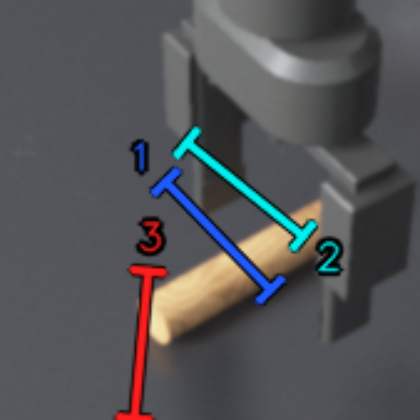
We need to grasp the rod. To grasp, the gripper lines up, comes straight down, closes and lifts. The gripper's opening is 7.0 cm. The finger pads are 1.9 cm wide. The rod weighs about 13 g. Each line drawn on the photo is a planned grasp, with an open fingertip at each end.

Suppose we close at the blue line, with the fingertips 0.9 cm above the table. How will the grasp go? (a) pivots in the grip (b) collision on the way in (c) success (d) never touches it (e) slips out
c
